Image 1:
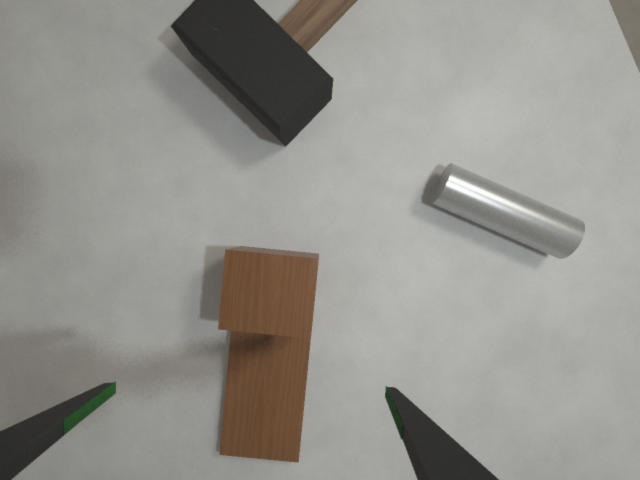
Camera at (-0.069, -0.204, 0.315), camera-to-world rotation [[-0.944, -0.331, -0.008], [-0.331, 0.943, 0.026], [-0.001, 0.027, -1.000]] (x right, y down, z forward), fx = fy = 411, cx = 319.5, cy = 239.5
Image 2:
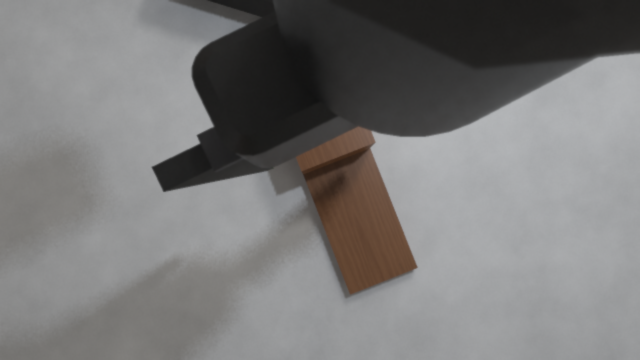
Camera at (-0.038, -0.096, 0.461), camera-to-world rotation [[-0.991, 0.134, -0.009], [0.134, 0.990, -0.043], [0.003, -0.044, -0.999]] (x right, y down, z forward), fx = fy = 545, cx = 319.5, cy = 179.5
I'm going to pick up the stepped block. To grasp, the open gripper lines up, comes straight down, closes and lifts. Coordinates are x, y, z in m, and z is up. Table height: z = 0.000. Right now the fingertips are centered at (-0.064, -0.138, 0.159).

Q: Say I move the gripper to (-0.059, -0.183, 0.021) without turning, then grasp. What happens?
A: A finger catches its edge, and pushes it aside.

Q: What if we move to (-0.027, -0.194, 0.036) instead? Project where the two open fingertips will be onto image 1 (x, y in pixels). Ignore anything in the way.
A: (180, 221) and (332, 224)

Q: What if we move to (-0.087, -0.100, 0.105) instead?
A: (187, 429) and (386, 432)

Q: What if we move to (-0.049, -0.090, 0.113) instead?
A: (102, 430) and (309, 434)

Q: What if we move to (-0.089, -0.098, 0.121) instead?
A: (178, 450) and (393, 453)
